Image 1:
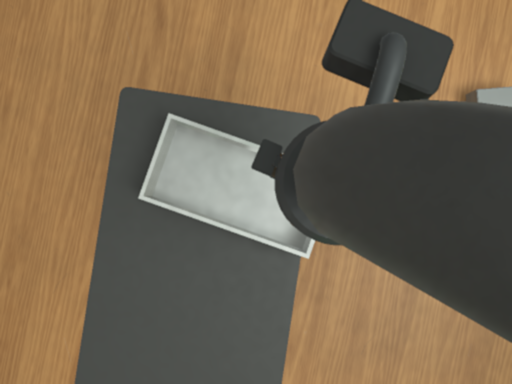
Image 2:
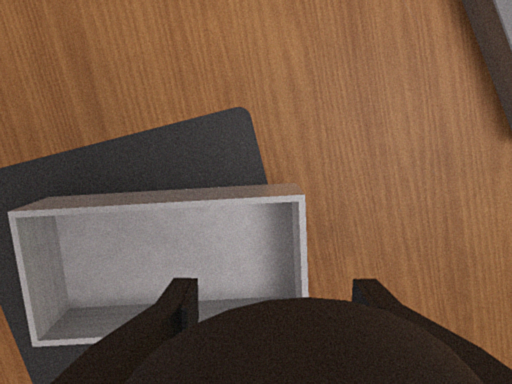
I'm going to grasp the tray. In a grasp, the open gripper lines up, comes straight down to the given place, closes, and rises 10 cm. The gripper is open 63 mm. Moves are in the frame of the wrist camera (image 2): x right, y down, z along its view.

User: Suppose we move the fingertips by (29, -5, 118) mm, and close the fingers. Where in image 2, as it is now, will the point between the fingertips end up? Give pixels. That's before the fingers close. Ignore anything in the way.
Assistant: (305, 245)

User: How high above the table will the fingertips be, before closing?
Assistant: 17 mm

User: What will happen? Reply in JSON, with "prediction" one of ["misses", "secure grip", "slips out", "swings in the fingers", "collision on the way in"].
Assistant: {"prediction": "secure grip"}

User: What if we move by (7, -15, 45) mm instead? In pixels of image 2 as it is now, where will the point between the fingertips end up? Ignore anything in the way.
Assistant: (284, 246)

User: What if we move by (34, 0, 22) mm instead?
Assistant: (343, 284)

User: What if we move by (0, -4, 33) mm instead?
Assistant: (271, 271)

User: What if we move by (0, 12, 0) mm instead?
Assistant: (275, 328)

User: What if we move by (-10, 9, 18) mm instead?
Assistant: (250, 305)

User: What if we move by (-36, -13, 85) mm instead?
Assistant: (212, 240)

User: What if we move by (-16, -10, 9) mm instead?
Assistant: (236, 269)

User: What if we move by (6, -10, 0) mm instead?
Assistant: (289, 274)
